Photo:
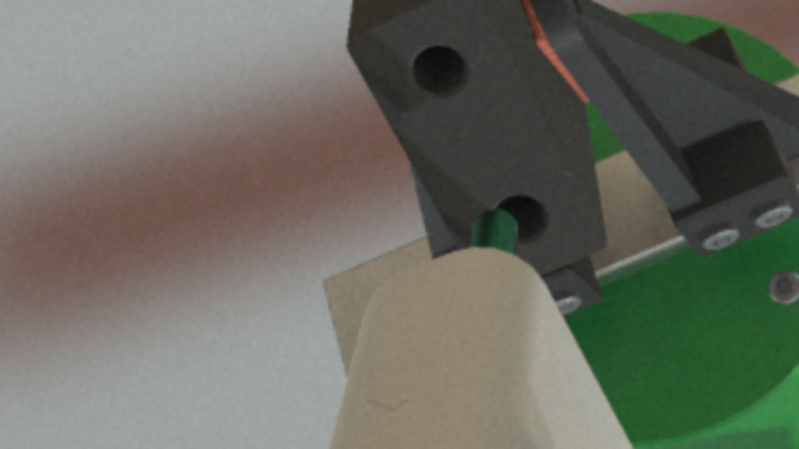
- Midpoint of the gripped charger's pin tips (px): [537, 302]
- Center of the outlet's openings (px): [479, 146]
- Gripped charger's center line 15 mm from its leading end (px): [527, 395]
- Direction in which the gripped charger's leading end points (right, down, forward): [0.08, -0.34, 0.94]
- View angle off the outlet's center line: 28.3°
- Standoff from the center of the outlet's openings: 9.4 mm
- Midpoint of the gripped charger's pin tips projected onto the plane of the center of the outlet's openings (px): [533, 251]
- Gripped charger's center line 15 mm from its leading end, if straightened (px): [544, 394]
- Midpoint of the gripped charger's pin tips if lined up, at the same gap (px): [481, 192]
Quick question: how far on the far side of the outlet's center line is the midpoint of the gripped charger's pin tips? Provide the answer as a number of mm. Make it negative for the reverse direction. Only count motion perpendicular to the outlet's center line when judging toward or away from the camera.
+12.7
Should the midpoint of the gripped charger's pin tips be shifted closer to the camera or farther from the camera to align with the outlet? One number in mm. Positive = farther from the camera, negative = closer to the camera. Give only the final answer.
-12.7
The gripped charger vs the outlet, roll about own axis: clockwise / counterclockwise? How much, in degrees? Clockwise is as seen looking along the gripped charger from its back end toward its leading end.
0.0°
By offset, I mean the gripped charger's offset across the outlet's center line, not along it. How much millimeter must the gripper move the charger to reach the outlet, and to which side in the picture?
4.9 mm to the left
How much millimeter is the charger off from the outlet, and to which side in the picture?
4.9 mm to the right
